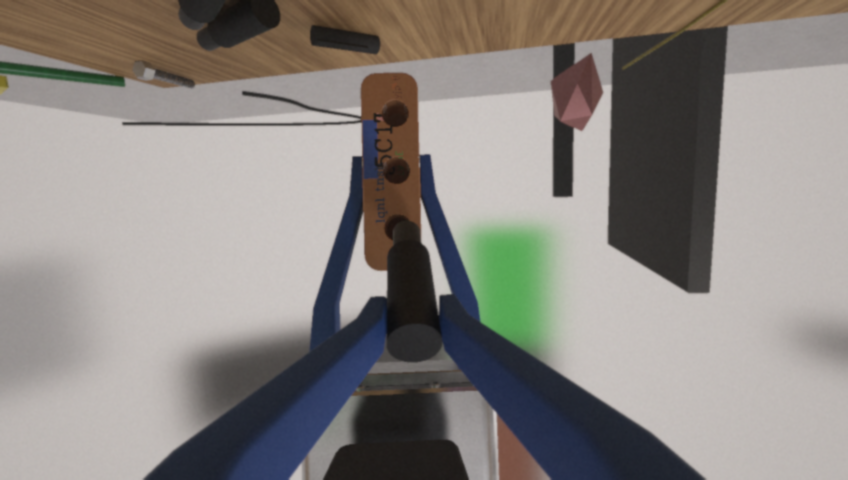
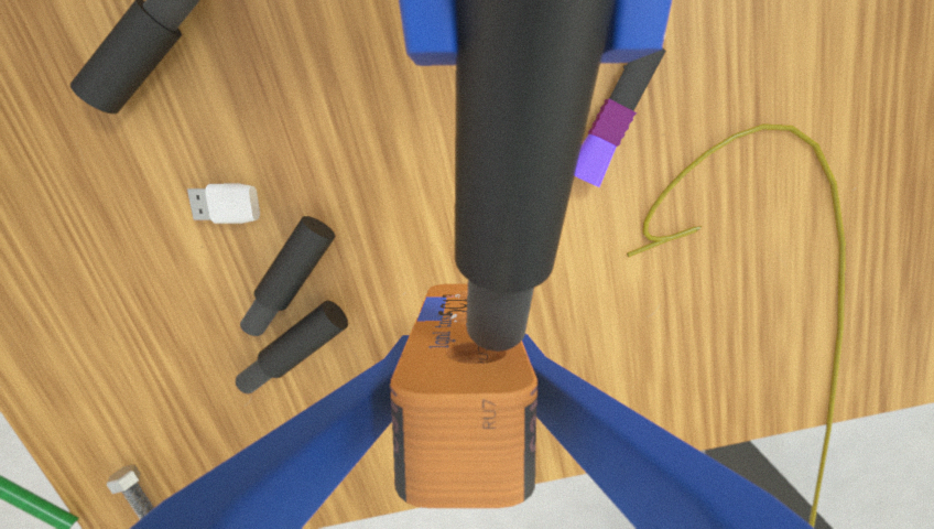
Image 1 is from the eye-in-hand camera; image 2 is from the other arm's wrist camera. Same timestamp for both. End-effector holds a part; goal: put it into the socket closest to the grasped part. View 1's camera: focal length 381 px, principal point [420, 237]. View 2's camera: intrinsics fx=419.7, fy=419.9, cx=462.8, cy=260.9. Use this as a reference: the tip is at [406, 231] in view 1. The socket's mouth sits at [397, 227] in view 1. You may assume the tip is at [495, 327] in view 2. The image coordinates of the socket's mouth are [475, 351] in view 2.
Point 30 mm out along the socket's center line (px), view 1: [394, 224]
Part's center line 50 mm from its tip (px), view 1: [412, 312]
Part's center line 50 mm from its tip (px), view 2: [525, 68]
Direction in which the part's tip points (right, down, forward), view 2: [-0.02, 0.74, 0.68]
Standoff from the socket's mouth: 0.58 cm
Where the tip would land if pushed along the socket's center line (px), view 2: [495, 355]
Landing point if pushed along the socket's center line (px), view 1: [406, 232]
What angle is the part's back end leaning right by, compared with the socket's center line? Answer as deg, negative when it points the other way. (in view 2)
3.4
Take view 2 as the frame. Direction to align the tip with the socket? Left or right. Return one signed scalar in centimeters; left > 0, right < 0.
0.42
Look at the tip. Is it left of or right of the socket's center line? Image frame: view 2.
Right
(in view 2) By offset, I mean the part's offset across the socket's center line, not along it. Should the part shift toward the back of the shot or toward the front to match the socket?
Toward the back
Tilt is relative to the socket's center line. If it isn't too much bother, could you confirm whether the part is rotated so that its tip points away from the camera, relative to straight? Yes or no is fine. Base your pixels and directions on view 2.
Yes
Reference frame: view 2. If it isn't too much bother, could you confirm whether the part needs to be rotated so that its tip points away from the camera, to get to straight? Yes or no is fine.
No
